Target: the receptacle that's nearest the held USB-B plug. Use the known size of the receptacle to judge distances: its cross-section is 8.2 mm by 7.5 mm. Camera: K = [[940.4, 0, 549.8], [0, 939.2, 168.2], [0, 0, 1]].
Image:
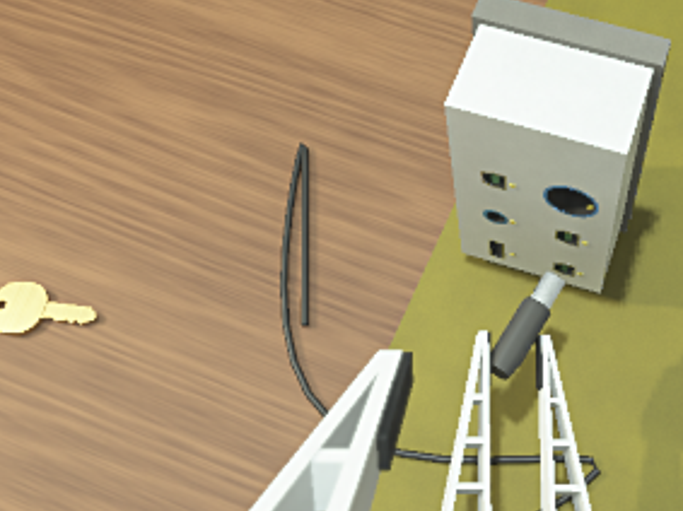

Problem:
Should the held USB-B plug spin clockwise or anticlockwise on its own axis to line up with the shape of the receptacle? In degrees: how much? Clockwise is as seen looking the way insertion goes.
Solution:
Hard to tell from this view: probably between 5° clockwise and 43° anticlockwise. I'd look again from closer, or from another side.
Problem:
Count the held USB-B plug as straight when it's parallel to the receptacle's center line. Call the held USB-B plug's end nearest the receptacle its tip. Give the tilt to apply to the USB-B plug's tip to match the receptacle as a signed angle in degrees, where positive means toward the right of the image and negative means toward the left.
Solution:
-12°
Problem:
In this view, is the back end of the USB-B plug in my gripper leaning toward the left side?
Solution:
Yes
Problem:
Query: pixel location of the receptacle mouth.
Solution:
[567, 237]
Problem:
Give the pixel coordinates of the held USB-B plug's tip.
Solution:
[553, 278]
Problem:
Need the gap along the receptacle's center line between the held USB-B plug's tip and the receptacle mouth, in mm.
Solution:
16.0 mm
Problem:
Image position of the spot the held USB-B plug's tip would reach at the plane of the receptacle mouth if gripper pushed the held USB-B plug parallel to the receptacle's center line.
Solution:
[567, 238]
